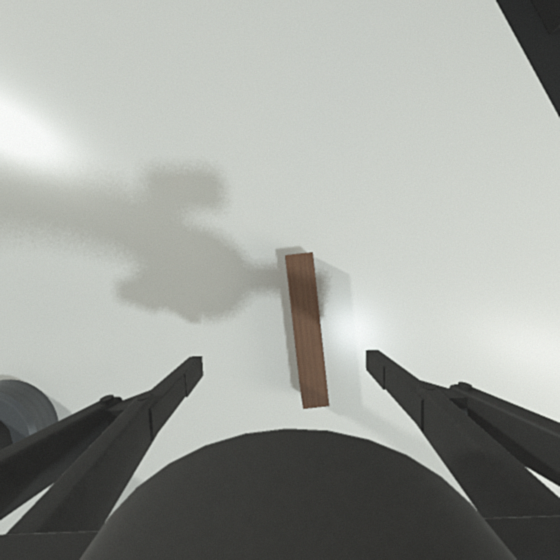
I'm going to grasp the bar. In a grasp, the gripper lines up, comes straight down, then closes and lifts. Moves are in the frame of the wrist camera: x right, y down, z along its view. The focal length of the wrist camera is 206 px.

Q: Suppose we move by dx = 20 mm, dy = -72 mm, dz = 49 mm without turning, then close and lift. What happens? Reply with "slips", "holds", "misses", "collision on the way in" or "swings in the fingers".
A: holds

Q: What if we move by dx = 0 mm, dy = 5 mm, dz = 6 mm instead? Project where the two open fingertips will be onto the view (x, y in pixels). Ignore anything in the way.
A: (206, 370) and (361, 364)

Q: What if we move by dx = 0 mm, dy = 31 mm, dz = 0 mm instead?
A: (203, 413) and (365, 407)

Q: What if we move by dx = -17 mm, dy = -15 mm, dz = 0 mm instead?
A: (177, 341) and (339, 335)

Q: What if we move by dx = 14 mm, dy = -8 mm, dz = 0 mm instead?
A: (224, 353) and (386, 347)

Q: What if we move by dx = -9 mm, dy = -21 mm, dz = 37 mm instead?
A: (208, 321) and (335, 316)
